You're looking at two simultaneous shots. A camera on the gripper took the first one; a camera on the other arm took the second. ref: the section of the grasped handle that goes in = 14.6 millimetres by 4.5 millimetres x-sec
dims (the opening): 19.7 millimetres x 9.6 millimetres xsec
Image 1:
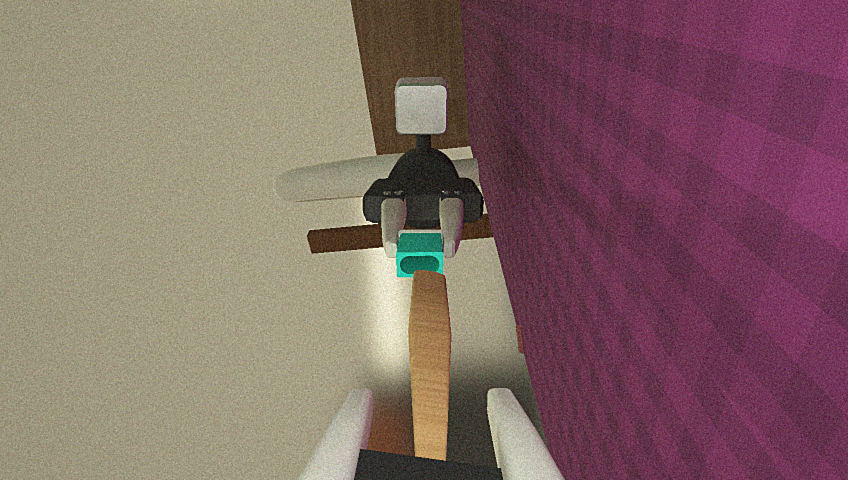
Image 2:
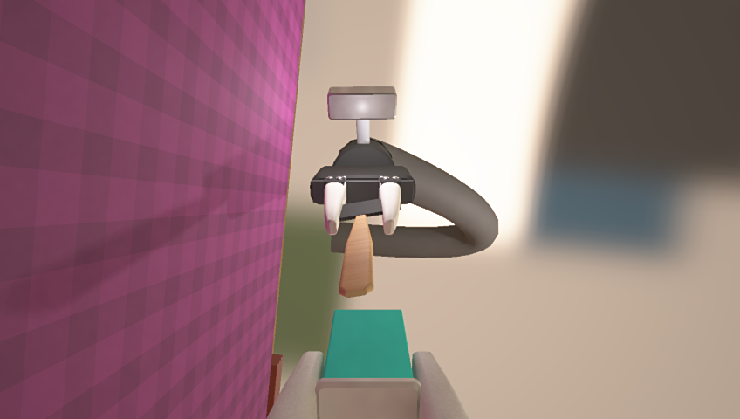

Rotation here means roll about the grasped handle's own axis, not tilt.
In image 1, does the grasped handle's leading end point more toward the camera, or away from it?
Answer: Away
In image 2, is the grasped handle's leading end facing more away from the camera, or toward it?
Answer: Toward
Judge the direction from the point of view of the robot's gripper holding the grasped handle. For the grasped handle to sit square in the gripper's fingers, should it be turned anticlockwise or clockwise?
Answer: Anticlockwise
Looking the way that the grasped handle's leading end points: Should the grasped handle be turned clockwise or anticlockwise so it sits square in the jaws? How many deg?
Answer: Anticlockwise, 9.5°
